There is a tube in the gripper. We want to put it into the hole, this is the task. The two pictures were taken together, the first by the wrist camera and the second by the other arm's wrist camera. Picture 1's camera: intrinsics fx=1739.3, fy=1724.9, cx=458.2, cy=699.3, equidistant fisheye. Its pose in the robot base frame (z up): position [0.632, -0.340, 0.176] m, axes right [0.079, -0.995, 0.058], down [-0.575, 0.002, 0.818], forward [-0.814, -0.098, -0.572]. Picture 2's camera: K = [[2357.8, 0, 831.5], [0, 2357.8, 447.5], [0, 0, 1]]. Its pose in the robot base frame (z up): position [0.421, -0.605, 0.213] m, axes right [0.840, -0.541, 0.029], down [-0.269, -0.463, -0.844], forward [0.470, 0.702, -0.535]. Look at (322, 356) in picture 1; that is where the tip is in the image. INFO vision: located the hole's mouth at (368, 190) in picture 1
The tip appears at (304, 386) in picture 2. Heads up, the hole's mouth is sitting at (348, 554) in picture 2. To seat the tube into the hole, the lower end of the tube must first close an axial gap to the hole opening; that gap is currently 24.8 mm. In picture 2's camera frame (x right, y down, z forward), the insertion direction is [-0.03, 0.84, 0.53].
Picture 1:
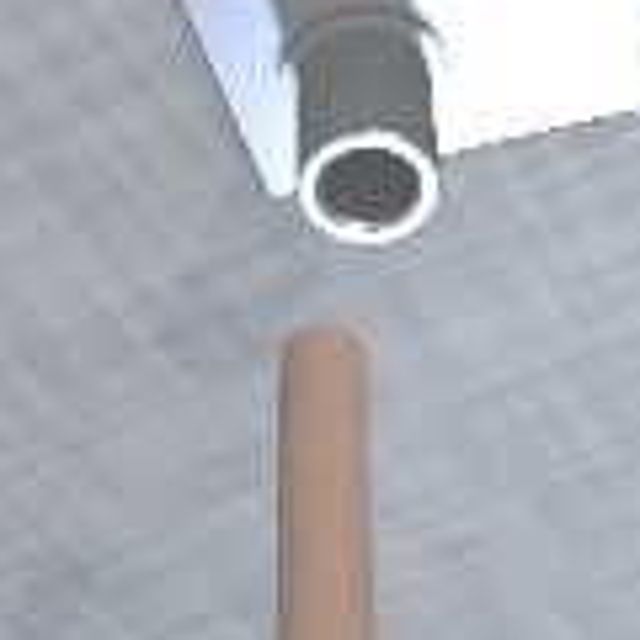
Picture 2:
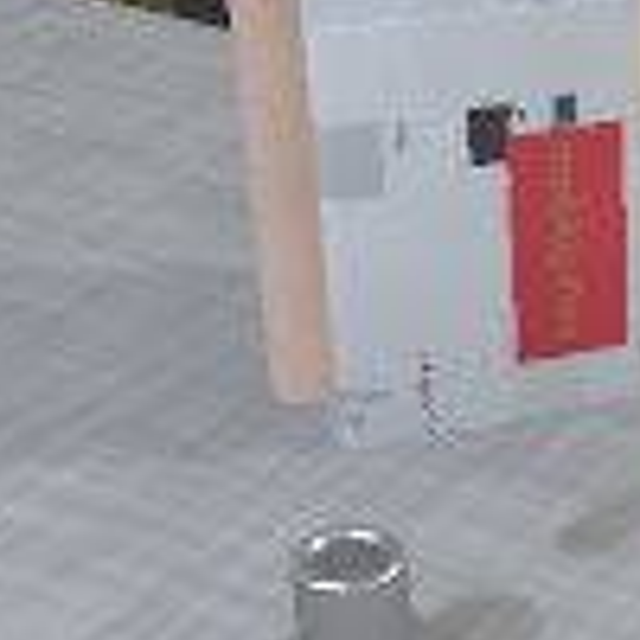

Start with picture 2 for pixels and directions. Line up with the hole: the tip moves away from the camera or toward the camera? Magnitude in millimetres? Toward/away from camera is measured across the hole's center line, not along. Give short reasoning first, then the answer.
Picture 2: tip at (304, 386), hole at (348, 554)
Picture 1: tip at (322, 356), hole at (368, 190)
Let g be the gap along the axis, d the offset away from picture 2's camera, and s the offset to the right in picture 2
s ≈ -3.5 mm
In picture 2 it looks 22.7 mm out along the axis: 0.82 g + 0.57 d = 22.7
In picture 1 it looks -5.2 mm across the axis (right is positive): -0.92 d + 0.4 s = -5.2
Solving: g = 24.8 mm, d = 4.1 mm
Answer: toward, 4.1 mm
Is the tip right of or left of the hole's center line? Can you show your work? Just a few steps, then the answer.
Tip at (304, 386), hole at (348, 554)
Gap along the axis ≈ 24.8 mm
Pushed straight in, it lands at (320, 540)
Its miss has a component of 26.1 px left
Scale that way ≈ 7.41 px/mm
Offset = 26.1 / 7.41 = 3.5 mm
Answer: left
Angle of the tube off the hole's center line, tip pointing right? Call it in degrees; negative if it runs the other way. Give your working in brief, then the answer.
Tip at (304, 386)
50 mm back along its center line: (268, 34)
If it were straight, that would be at (267, 34)
The difference has a component of 0.6 px right
At about 8.42 px/mm, that's 0.6 / 8.42 = 0.1 mm
Its back end leans asin(0.1 / 50) = 0° that way
Answer: 0
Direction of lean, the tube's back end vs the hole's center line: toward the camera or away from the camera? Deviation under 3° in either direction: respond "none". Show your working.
If it were straight, the tube would be seen about 60° from end-on
It's seen about 60° from end-on
Its back end leans 60 - 60 = 0°
Answer: none
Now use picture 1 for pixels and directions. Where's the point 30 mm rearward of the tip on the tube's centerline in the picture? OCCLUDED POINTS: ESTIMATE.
(325, 589)
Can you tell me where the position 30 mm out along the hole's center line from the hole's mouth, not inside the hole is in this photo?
(375, 379)
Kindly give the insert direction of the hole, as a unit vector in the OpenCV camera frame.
[-0.06, -0.82, 0.57]
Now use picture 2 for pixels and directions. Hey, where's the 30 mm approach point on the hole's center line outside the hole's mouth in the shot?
(329, 366)
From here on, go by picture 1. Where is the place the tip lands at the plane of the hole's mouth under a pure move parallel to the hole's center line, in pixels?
(321, 203)
